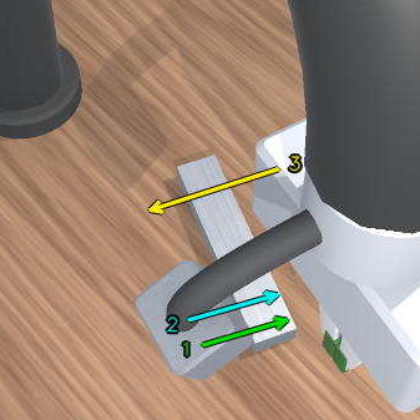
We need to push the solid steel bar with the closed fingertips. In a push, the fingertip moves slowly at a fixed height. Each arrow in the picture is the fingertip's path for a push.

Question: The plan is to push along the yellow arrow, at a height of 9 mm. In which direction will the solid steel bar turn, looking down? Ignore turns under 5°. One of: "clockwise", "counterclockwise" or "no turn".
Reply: counterclockwise
